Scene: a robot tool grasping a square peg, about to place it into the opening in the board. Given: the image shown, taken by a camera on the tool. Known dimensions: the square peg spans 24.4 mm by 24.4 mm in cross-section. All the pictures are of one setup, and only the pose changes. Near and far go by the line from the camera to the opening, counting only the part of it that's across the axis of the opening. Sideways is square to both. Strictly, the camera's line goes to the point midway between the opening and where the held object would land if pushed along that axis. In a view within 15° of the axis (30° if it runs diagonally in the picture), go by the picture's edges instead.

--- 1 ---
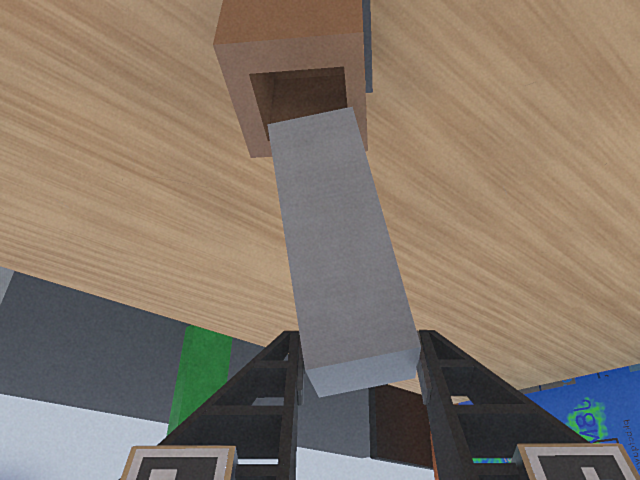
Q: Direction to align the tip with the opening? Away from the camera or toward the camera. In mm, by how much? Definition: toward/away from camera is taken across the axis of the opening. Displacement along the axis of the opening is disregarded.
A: Toward, 2.7 mm

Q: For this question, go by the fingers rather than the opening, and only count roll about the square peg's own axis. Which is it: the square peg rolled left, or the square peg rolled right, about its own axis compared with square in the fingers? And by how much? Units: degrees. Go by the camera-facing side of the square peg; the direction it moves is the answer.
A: Left, 6°

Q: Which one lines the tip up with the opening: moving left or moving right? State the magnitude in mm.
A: Left, 4.5 mm

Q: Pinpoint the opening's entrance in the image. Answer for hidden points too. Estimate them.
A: (302, 107)

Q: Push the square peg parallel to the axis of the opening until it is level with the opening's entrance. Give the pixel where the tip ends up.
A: (316, 114)

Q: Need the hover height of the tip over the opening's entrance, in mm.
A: 13.0 mm

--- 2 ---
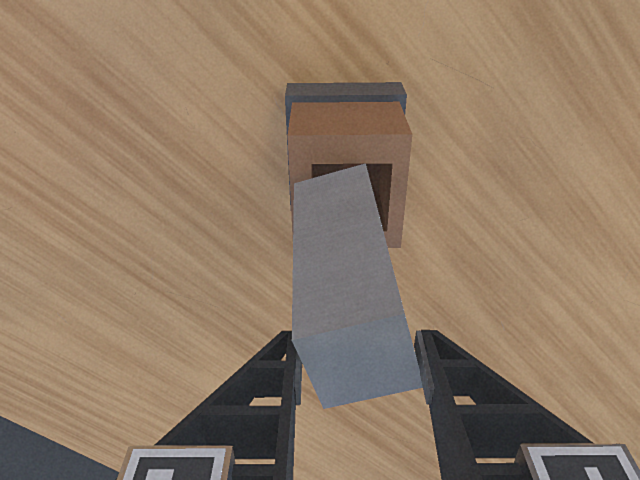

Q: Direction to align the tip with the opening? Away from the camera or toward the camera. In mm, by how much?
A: Away, 2.9 mm

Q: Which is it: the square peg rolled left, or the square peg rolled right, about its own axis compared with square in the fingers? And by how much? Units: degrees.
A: Left, 16°

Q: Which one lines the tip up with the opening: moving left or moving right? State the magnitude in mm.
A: Right, 4.3 mm

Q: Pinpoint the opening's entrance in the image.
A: (350, 199)

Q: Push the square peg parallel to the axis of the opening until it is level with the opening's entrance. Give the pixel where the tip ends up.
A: (338, 193)

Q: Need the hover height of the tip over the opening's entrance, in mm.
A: 8.0 mm

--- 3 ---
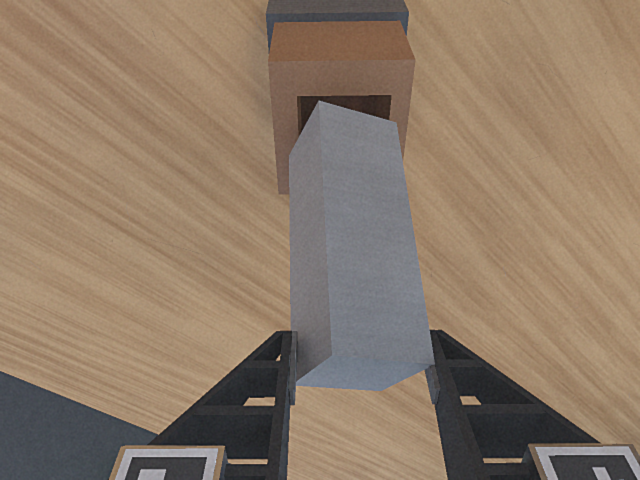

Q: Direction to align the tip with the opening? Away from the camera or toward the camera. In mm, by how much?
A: Away, 2.4 mm

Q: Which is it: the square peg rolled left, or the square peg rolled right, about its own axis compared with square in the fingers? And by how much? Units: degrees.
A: Right, 23°

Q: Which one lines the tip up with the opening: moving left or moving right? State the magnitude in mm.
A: Right, 0.8 mm

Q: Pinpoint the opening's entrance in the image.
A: (343, 137)

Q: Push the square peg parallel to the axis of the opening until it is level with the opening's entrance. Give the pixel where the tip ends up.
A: (340, 131)

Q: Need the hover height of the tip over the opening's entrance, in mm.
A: 5.2 mm

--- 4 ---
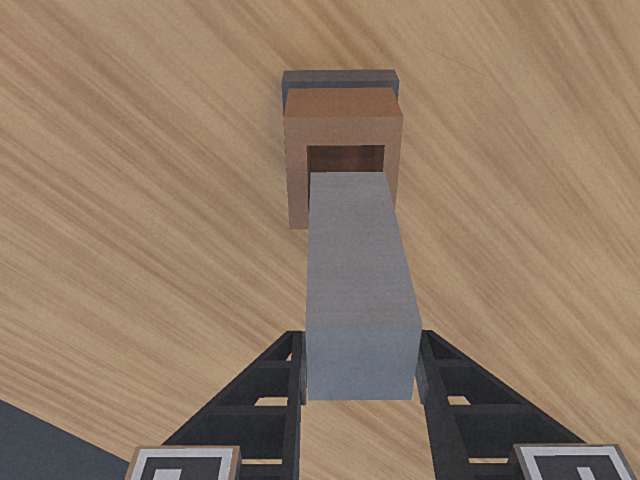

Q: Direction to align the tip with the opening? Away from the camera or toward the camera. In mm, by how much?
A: 0.0 mm

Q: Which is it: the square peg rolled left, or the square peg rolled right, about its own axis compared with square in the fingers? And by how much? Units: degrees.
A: 0°

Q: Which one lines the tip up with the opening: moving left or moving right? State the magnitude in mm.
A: 0.0 mm

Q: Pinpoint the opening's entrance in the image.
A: (344, 180)

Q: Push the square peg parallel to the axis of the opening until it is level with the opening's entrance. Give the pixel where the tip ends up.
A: (344, 180)

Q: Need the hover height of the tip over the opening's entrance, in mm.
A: 17.7 mm

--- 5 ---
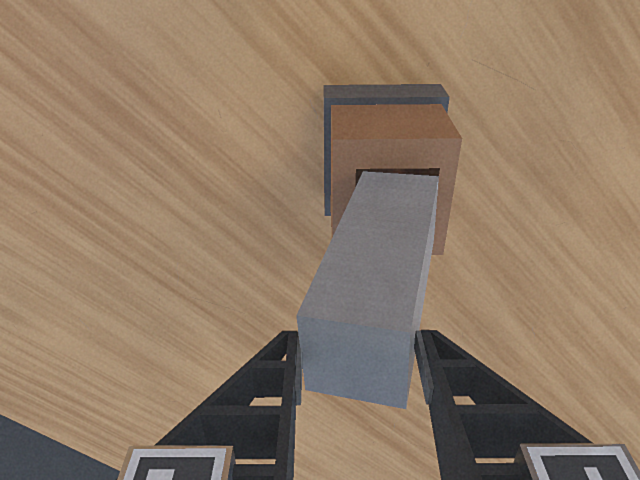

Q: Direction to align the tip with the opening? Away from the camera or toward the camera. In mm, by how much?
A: Away, 1.6 mm

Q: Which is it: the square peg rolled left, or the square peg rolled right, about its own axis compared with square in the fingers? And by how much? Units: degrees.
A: Left, 3°

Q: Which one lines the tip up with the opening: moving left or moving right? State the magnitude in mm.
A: Left, 1.3 mm

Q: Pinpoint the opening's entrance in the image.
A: (394, 204)

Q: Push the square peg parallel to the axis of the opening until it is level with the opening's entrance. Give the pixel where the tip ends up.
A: (397, 200)

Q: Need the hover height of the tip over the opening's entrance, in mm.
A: 4.4 mm

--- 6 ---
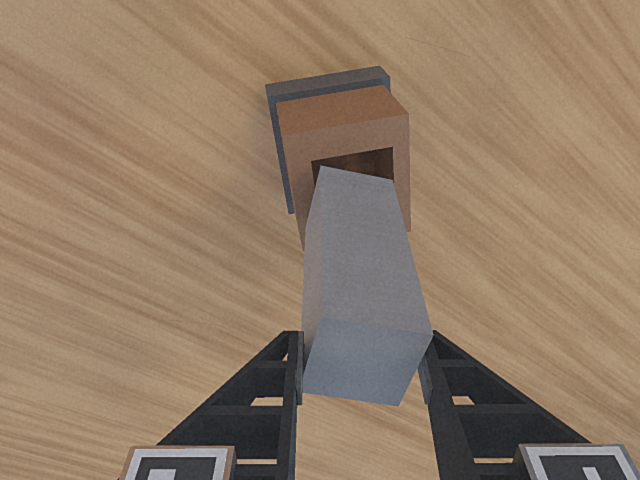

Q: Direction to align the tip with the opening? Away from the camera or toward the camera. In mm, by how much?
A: Toward, 1.0 mm

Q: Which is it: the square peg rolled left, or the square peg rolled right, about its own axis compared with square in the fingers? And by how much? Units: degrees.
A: Right, 13°

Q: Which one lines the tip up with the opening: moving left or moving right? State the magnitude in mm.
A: Right, 4.2 mm

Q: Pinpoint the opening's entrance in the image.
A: (355, 190)

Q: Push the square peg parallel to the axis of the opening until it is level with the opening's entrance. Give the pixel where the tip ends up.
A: (345, 197)

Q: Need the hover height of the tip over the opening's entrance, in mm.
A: 5.0 mm

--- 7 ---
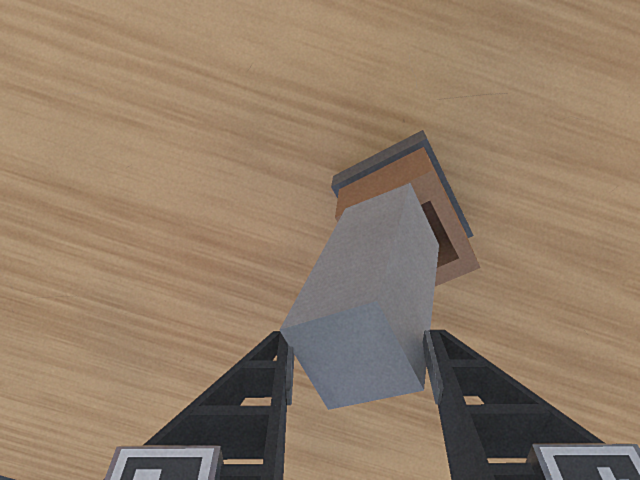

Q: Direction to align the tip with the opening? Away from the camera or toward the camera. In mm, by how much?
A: Away, 18.1 mm

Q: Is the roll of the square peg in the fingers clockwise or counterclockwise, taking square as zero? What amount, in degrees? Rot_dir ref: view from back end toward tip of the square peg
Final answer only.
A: Counterclockwise, 28°

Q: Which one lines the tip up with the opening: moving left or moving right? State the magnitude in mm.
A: Right, 6.3 mm

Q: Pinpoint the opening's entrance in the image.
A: (412, 244)

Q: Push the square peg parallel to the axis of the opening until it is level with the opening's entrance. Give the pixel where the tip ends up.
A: (389, 205)

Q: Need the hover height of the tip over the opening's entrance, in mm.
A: 19.9 mm

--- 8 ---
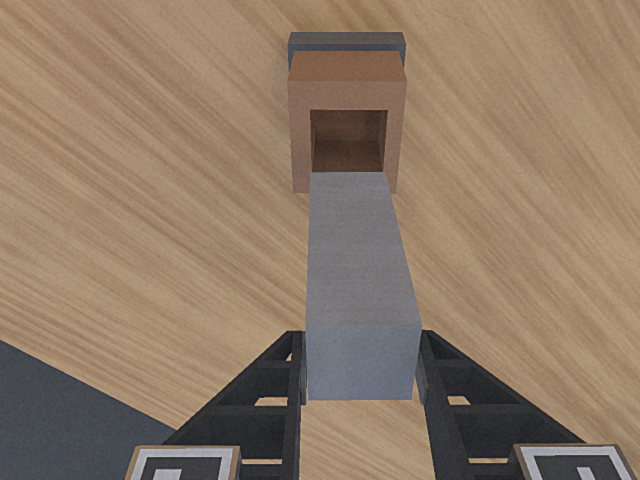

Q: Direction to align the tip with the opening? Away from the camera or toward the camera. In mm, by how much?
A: Toward, 8.3 mm

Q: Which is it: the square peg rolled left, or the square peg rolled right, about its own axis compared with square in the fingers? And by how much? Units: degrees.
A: 0°

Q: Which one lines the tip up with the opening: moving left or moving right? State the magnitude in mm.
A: Right, 0.6 mm

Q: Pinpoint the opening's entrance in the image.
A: (347, 145)

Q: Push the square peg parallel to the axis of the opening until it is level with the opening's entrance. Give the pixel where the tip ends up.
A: (346, 164)

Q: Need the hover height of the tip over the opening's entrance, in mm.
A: 27.2 mm
